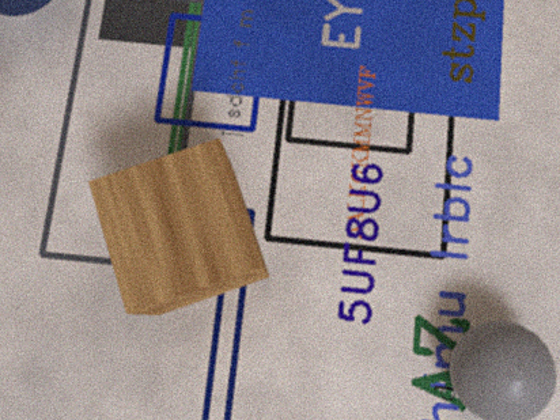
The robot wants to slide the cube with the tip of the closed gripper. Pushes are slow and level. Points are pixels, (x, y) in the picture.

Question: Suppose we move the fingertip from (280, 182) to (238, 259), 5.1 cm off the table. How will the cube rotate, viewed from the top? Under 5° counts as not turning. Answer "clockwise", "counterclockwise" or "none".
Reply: clockwise
